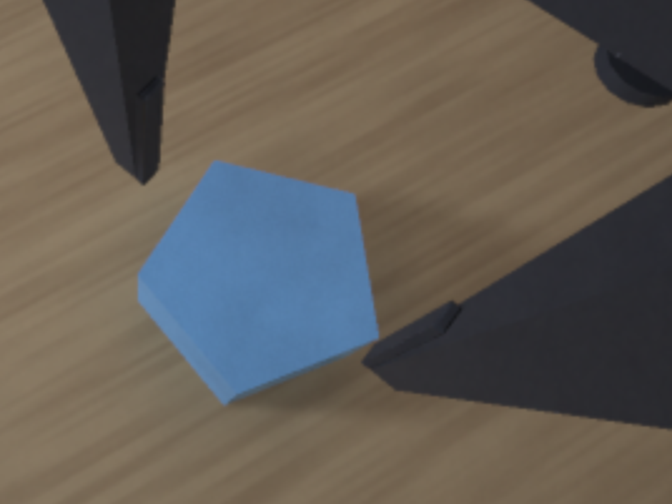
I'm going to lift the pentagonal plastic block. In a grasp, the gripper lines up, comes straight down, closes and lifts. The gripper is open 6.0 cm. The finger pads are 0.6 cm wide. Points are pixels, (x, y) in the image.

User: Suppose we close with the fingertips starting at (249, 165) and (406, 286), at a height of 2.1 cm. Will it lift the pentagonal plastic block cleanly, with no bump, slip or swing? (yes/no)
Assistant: no
